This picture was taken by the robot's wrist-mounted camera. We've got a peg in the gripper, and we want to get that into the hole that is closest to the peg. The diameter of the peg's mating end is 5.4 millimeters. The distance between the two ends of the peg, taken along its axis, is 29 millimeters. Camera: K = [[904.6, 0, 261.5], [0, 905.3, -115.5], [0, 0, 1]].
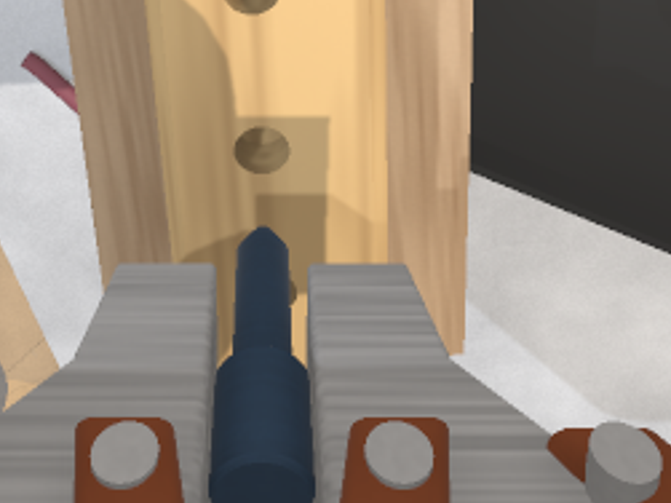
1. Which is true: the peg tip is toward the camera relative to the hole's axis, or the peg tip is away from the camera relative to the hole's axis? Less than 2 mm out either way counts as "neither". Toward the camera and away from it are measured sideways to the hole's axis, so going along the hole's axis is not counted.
away
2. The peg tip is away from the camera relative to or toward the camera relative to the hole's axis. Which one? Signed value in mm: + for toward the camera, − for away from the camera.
-4.1
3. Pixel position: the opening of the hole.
[261, 150]
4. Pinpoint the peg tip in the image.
[262, 232]
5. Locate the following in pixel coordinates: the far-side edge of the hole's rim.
[261, 174]
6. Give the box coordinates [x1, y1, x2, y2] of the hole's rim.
[233, 126, 289, 174]
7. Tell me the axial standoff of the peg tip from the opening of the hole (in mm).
8.6 mm
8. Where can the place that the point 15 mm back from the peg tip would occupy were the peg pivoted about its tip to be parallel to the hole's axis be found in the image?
[262, 346]
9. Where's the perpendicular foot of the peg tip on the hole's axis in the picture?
[261, 200]
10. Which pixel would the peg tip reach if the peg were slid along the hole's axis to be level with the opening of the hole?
[262, 181]
